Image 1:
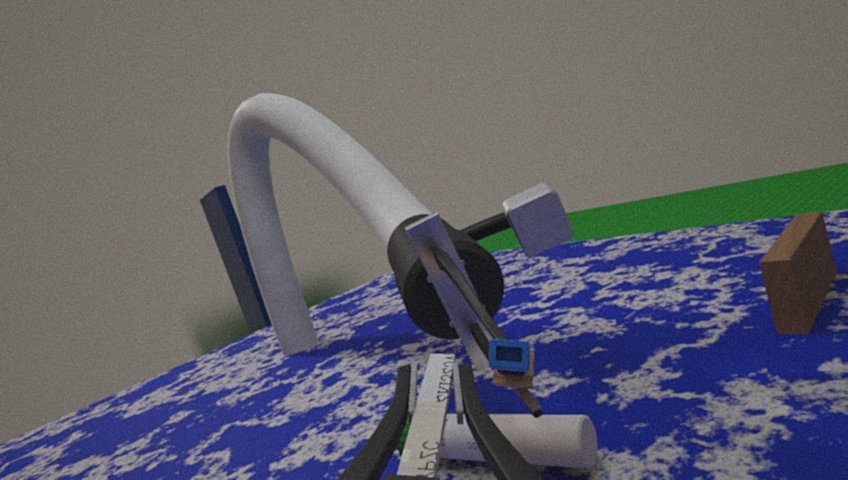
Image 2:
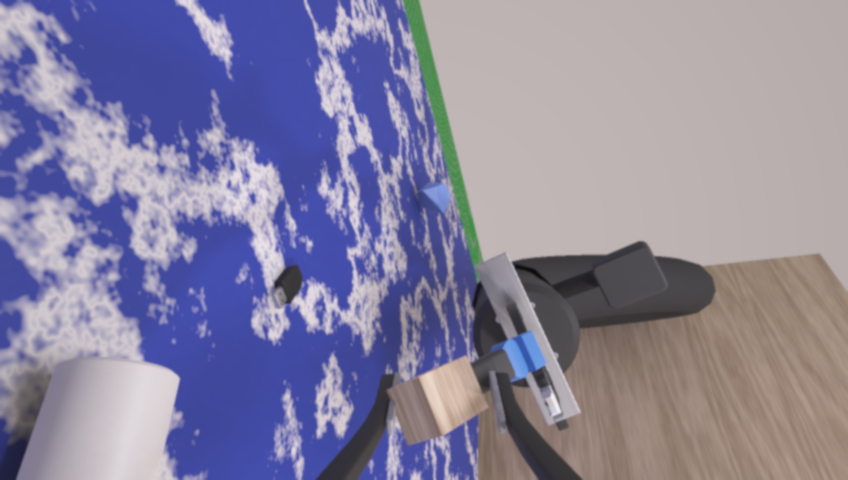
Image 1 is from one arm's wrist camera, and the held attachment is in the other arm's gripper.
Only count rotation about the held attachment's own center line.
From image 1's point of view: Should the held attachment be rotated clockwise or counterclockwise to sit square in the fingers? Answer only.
counterclockwise
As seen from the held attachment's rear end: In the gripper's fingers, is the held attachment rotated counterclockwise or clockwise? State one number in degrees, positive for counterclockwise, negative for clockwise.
28.5
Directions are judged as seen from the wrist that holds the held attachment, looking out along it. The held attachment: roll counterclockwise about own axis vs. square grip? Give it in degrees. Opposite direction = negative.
28.5
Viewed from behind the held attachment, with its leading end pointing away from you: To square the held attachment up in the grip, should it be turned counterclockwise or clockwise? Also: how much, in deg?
28.5° clockwise
